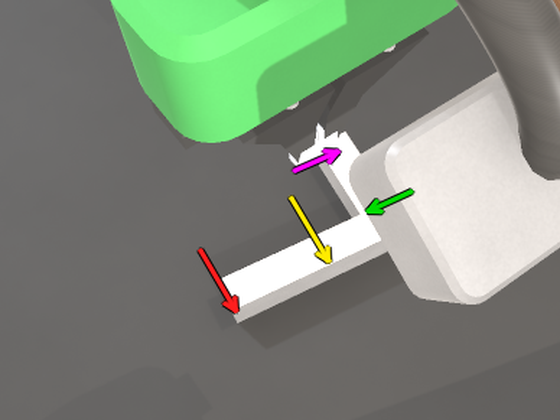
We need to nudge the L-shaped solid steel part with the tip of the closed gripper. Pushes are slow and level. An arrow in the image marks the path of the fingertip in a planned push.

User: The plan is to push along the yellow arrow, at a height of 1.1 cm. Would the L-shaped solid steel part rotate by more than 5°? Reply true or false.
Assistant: true
